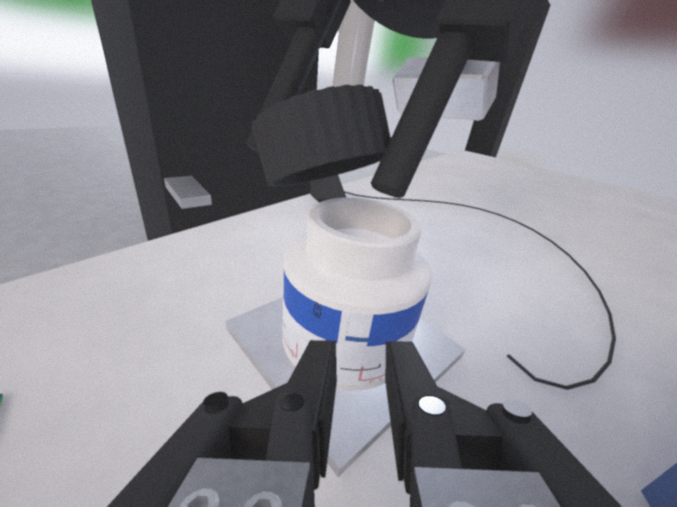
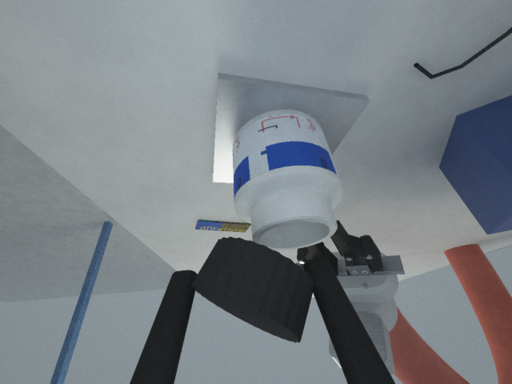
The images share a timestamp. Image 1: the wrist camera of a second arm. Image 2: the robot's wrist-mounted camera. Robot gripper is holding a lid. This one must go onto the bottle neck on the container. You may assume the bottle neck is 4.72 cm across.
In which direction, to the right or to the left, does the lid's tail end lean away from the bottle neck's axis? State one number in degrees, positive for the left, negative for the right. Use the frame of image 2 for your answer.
27
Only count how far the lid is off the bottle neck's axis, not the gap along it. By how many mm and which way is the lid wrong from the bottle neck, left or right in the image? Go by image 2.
19.5 mm left
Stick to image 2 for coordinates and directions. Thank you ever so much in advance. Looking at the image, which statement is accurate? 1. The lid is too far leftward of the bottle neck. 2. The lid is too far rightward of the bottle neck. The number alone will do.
1
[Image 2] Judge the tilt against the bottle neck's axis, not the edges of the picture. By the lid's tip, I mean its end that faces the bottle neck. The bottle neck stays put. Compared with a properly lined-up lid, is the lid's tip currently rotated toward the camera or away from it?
The tip is rotated 10° away from the camera.
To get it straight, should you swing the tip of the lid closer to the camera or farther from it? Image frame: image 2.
closer
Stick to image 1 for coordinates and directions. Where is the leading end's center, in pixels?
[330, 170]
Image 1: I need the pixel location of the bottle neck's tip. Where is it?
[365, 217]
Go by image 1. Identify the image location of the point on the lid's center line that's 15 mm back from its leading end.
[322, 134]
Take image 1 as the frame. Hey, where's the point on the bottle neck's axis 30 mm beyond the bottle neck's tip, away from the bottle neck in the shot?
[377, 142]
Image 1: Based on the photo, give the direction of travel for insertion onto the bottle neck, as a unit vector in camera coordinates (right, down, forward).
[-0.11, 0.86, 0.50]
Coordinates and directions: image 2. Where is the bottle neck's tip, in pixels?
[294, 236]
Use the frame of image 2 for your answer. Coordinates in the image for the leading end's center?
[262, 267]
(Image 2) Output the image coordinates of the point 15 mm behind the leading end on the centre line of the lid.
[250, 295]
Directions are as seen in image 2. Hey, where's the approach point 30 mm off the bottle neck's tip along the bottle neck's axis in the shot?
[306, 295]
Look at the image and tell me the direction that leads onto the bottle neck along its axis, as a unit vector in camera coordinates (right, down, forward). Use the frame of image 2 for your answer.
[-0.08, -0.83, 0.54]
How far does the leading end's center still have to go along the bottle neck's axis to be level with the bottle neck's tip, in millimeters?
14.7 mm
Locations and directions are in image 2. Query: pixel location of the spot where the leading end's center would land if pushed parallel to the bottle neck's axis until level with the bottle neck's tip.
[259, 239]
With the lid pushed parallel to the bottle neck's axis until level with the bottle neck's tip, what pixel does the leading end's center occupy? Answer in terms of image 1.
[327, 203]
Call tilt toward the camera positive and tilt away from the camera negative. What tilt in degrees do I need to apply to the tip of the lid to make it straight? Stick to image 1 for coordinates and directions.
-21°
